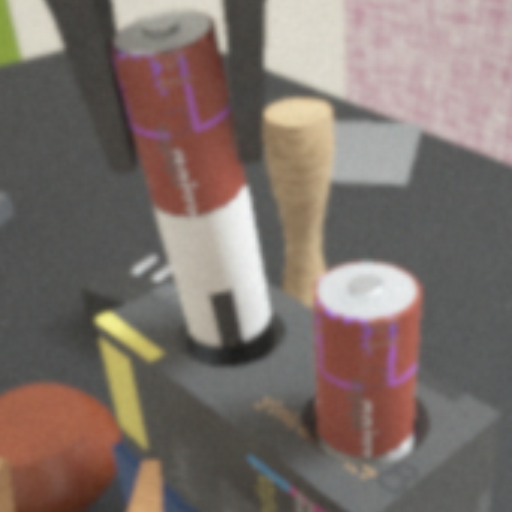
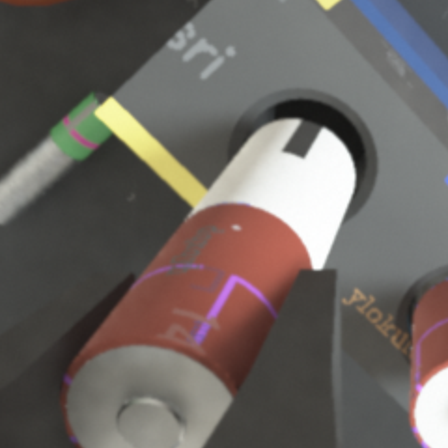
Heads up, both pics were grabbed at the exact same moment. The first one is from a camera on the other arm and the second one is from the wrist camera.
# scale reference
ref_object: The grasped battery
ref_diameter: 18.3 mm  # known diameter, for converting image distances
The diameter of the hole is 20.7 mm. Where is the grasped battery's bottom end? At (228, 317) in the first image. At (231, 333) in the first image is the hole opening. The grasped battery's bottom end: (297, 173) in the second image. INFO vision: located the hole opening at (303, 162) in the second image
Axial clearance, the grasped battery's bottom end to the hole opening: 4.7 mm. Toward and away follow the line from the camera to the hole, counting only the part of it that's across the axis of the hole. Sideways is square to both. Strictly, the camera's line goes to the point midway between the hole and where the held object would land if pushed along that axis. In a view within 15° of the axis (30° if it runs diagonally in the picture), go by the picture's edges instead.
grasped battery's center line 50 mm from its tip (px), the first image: (180, 112)
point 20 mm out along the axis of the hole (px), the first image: (223, 257)
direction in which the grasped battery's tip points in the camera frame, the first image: [0.16, 0.73, 0.67]
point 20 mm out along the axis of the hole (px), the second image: (284, 196)
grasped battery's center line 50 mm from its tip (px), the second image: (202, 336)
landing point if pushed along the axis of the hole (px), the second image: (301, 165)
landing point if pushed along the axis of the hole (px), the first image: (230, 334)
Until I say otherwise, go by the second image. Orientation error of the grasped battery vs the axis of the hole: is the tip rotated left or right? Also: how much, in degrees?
right, 0.8°
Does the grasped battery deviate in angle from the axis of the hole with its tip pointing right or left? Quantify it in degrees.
right, 0.8°
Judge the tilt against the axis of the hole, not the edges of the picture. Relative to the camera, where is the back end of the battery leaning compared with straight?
Away from the camera
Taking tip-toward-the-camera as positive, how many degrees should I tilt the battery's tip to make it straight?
-7.5 degrees
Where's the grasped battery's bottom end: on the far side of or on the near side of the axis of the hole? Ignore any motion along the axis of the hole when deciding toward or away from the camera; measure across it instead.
far side
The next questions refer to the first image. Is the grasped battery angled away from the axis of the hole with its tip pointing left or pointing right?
right
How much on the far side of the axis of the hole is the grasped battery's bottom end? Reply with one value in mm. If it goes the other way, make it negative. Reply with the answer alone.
-0.5
